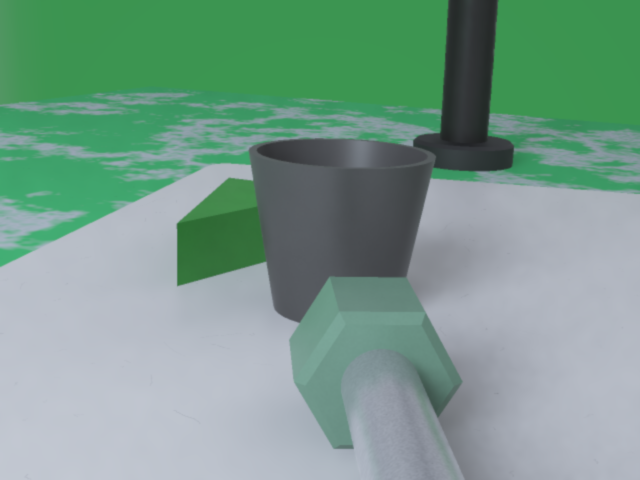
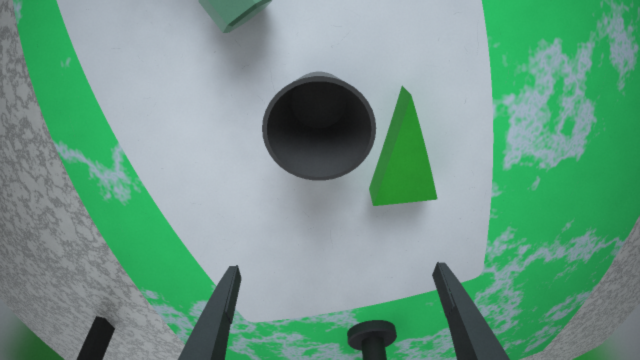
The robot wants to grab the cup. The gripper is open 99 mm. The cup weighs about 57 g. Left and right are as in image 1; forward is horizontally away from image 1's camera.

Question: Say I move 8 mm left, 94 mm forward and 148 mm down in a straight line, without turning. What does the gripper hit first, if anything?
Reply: Nothing
